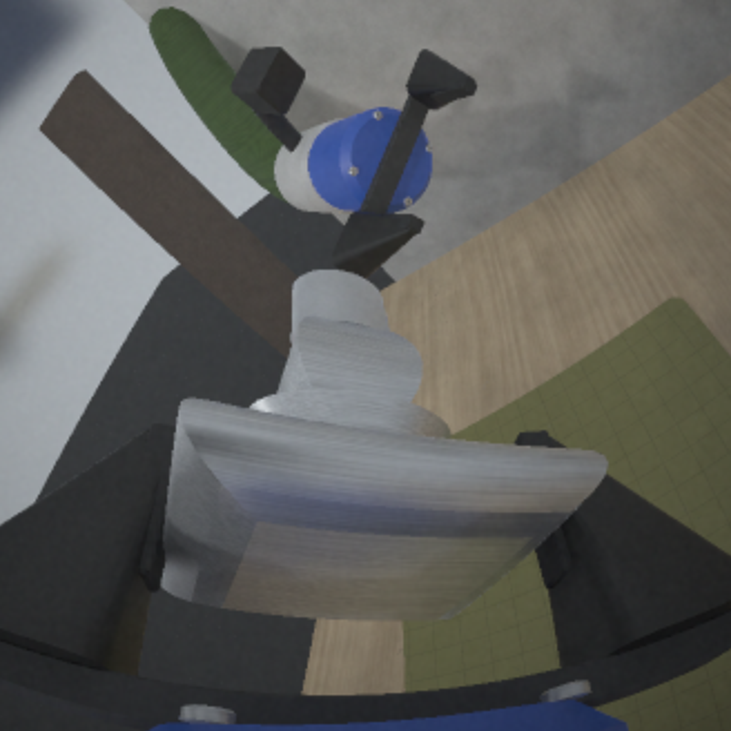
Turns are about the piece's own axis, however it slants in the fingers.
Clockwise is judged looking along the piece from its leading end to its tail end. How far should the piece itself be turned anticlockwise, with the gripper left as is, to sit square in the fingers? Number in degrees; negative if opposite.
-13

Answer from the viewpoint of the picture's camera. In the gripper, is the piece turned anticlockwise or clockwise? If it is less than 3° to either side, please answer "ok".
Clockwise

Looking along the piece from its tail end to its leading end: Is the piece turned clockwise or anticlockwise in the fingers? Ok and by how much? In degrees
13° clockwise

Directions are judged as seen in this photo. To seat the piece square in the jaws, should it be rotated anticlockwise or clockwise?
Anticlockwise
